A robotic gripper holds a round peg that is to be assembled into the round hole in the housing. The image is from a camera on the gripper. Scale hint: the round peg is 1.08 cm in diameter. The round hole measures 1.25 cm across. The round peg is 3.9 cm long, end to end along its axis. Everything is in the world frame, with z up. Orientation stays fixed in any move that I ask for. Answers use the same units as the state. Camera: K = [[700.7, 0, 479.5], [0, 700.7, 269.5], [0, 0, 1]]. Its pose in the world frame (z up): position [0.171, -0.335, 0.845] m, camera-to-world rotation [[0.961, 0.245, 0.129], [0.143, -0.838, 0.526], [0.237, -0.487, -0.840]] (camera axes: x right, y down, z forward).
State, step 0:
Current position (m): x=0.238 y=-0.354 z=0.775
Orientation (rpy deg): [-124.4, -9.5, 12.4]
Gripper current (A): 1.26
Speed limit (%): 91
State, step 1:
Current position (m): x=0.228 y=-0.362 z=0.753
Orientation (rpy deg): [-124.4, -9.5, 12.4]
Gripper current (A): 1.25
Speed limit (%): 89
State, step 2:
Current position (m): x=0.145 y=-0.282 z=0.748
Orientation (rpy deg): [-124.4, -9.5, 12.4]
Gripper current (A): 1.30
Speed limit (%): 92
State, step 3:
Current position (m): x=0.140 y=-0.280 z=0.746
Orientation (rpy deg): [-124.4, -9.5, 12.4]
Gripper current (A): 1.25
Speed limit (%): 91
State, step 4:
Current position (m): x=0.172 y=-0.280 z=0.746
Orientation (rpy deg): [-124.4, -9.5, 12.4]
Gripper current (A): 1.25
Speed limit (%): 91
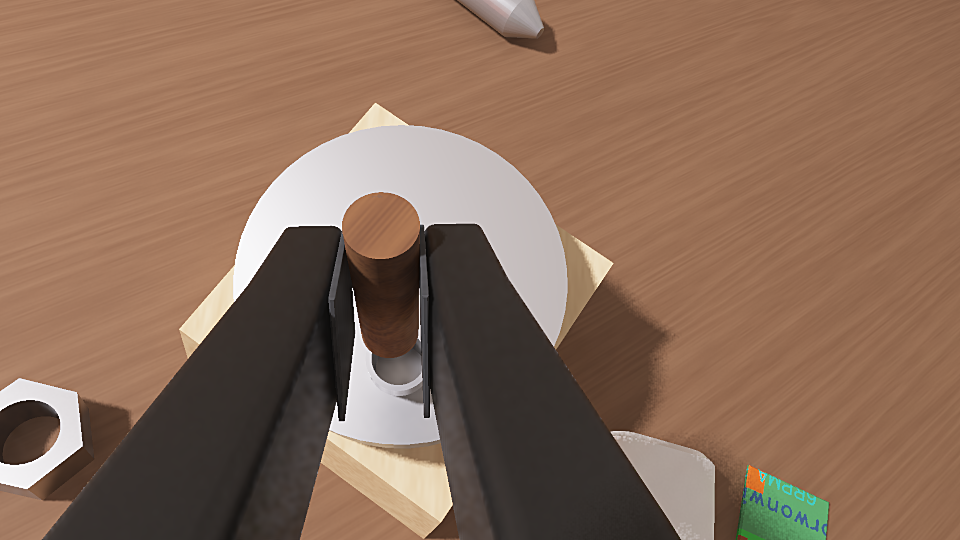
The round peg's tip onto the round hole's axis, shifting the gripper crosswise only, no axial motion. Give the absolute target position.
x=0.173 y=-0.280 z=0.746
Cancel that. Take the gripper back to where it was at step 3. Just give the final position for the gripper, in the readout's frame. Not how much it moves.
x=0.140 y=-0.280 z=0.746
